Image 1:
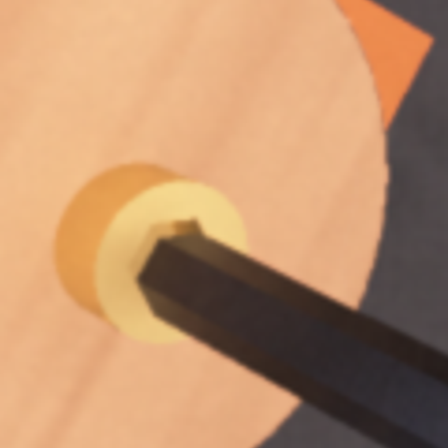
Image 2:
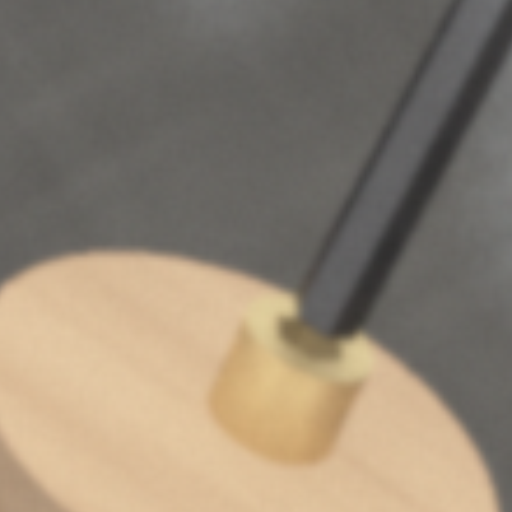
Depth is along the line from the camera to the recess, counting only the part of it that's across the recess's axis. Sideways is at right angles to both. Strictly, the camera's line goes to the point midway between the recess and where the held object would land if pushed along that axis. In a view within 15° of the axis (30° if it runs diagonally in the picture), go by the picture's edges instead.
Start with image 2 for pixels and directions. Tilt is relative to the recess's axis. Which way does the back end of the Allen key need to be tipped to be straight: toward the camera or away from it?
The back end needs to be tipped toward the camera.
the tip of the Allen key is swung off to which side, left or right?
left
